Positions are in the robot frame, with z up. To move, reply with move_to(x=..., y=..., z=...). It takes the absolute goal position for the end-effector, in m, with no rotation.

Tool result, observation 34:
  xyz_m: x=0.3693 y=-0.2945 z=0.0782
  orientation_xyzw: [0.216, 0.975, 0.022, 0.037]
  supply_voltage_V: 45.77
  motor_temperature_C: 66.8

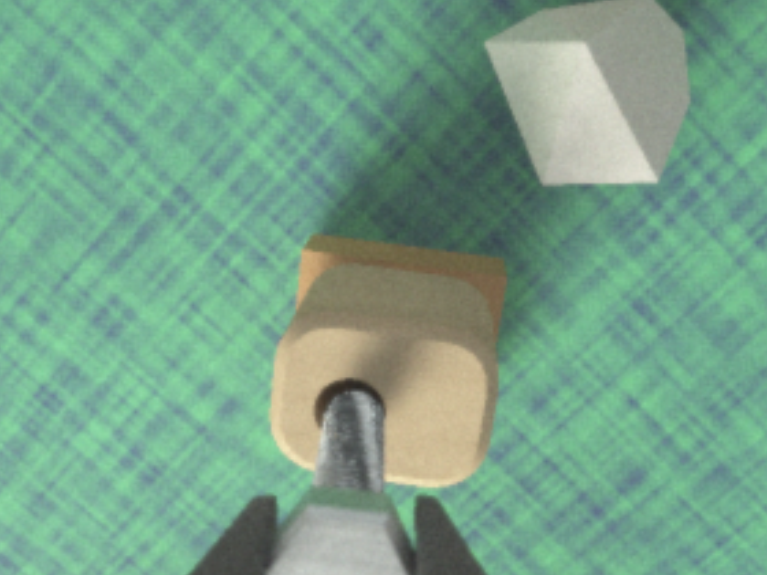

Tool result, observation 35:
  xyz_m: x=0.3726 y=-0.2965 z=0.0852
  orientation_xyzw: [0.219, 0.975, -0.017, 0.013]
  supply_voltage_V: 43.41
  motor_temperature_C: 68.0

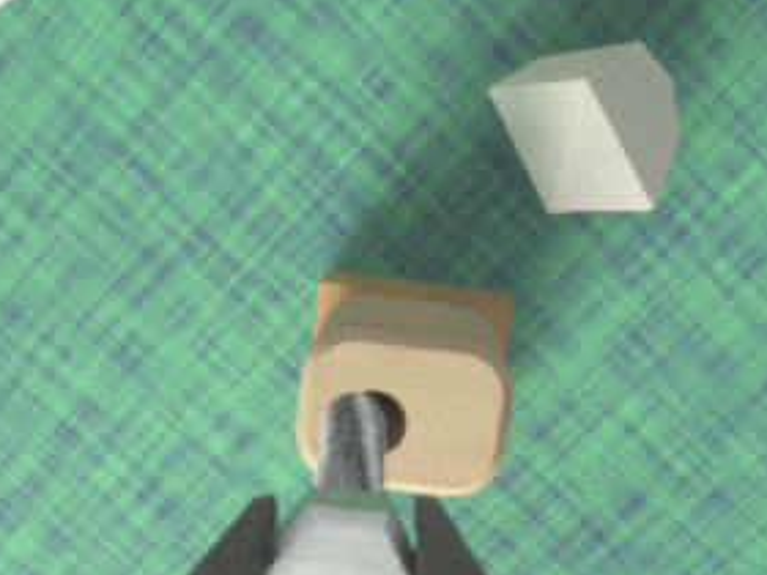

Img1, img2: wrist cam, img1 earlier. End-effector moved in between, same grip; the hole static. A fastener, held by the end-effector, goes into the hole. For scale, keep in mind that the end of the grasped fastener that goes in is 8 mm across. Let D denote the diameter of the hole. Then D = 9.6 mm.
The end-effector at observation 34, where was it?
x=0.3693 y=-0.2945 z=0.0782
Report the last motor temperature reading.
68.0 C
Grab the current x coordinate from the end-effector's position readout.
0.3726
